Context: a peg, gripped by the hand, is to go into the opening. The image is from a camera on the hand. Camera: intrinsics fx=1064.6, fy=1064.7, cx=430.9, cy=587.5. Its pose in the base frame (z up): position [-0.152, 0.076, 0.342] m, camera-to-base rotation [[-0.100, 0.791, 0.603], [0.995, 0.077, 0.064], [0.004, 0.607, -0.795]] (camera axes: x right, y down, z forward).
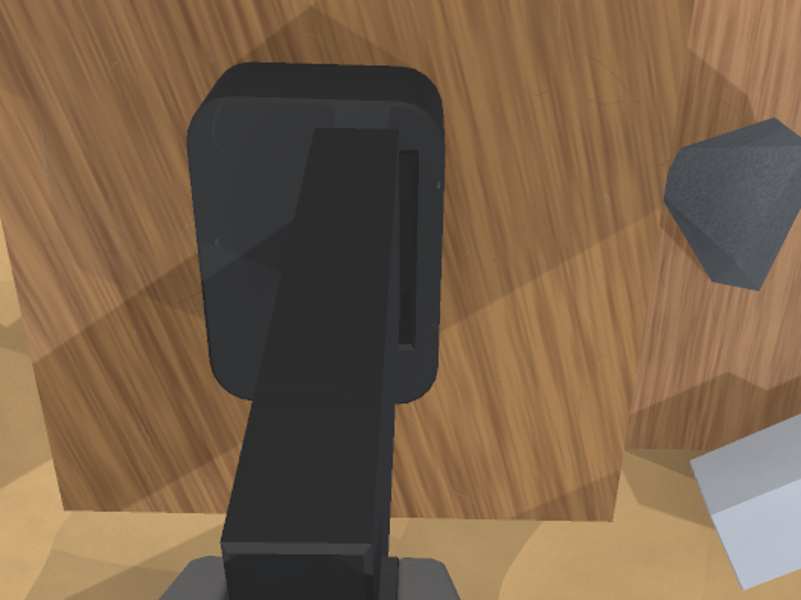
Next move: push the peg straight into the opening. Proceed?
No. Tilt the peg's rear end 5 deg nearer to the camera, pivoting on its leading end. Shift the peg 2.1 mm to the right and 9.9 mm further from the camera. Then slide it straight in.
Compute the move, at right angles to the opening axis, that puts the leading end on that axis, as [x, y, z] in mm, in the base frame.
[10.0, 1.4, 0.0]
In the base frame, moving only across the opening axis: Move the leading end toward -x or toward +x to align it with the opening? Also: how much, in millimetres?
10.0 mm +x
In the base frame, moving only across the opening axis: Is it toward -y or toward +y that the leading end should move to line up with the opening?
+y
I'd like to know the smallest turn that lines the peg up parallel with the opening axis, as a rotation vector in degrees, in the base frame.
[0, -5, 0]
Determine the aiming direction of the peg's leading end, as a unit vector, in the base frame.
[-0.09, 0.00, -1.00]
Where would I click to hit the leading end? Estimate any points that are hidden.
[360, 222]
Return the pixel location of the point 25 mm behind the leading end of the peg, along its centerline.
[353, 278]
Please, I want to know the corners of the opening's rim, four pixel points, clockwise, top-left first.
[316, 152], [414, 155], [410, 346], [322, 344]
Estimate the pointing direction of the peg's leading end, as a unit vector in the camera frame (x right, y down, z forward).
[0.00, -0.68, 0.74]
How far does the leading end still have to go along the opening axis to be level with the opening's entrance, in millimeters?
9.3 mm
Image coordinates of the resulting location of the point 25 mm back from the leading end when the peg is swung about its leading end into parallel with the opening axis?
[353, 267]
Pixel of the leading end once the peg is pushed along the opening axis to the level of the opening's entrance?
[362, 208]
